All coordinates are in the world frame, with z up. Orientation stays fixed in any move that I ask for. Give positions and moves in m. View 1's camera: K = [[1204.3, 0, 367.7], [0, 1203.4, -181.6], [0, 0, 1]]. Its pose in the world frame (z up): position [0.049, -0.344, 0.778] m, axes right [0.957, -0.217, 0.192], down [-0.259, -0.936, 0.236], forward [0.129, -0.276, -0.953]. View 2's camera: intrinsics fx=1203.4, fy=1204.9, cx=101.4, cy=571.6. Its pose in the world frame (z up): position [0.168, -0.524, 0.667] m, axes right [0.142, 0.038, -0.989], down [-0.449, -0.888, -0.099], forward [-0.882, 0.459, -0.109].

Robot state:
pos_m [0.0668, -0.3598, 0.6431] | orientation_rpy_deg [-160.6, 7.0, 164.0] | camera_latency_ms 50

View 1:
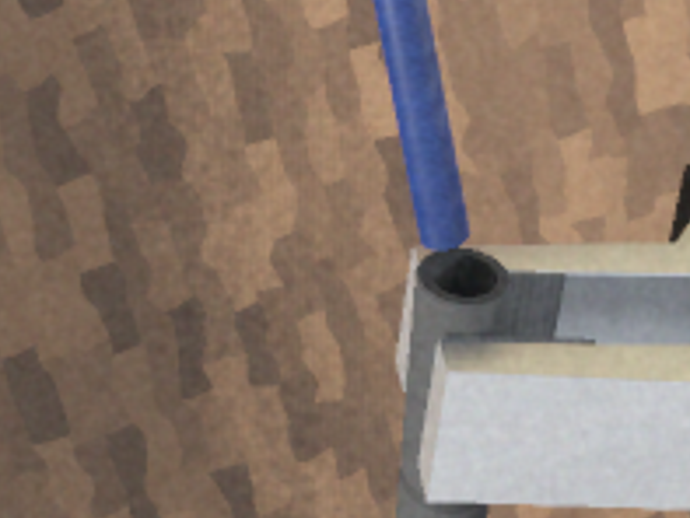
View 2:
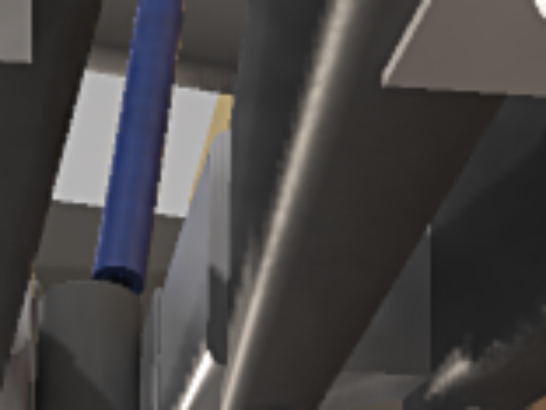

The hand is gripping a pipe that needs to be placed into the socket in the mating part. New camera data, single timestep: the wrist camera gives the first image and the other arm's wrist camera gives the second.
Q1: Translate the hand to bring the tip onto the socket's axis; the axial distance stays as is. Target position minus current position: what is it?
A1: [0.0016, -0.0006, 0.0032]
